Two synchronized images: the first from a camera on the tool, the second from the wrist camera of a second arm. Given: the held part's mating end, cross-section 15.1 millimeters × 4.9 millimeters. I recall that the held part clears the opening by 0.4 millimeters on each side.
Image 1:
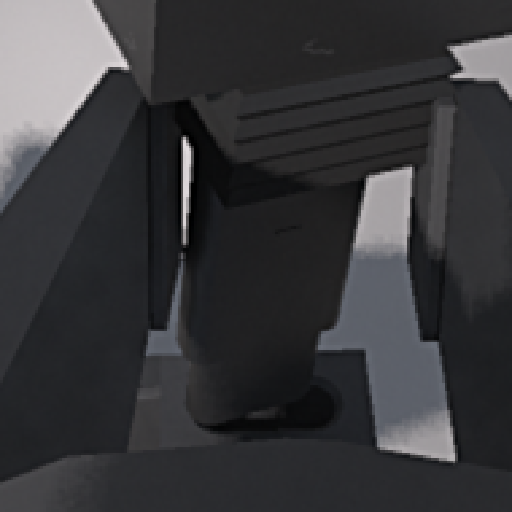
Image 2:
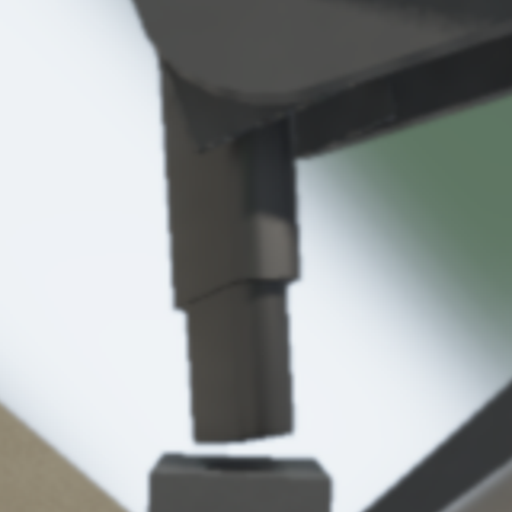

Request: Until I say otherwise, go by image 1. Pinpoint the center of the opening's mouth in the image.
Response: (266, 404)

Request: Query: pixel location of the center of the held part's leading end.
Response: (248, 396)

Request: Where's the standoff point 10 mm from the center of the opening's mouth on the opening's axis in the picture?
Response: (267, 354)

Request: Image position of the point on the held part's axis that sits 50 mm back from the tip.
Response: (301, 39)

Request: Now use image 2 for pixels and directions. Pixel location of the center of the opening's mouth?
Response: (239, 463)

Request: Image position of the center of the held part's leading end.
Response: (241, 441)

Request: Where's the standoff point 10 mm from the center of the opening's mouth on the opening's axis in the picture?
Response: (245, 341)

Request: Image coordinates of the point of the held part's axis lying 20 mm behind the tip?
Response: (227, 192)

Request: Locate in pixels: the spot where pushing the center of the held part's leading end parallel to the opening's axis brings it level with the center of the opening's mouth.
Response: (240, 465)

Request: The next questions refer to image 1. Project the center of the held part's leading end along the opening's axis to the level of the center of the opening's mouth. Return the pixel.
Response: (248, 405)

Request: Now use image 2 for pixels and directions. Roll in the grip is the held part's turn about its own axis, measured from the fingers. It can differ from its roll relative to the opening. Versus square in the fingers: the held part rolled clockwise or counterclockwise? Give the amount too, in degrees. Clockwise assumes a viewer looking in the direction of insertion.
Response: Counterclockwise, 26°

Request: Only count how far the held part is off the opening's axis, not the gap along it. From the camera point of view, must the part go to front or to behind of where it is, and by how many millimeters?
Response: To behind, 2.1 mm

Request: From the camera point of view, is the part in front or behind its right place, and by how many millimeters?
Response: In front, 2.1 mm

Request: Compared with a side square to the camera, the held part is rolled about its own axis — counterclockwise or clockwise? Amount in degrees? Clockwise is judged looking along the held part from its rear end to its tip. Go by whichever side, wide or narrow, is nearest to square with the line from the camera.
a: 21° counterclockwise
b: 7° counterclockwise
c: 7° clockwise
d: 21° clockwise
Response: a

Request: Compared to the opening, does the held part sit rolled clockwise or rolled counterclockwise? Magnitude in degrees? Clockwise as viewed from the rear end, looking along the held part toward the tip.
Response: Counterclockwise, 21°

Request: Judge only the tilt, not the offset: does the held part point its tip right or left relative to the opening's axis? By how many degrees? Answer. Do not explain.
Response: Right, 6°

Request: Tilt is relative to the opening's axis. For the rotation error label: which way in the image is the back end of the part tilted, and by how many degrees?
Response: Left, 6°

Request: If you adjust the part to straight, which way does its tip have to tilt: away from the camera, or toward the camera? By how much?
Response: Away from the camera, 6 degrees

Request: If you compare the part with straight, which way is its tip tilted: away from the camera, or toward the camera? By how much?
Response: Toward the camera, 6 degrees

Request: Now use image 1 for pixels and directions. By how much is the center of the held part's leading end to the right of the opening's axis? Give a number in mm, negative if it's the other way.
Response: -2.1

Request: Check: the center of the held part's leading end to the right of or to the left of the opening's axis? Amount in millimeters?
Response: Left, 2.1 mm
